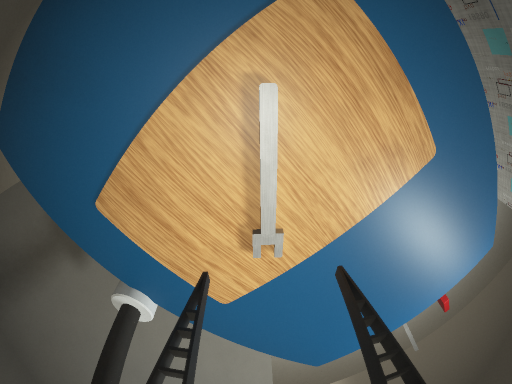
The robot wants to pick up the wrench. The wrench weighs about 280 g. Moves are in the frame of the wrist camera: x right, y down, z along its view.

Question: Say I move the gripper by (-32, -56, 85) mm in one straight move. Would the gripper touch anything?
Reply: No
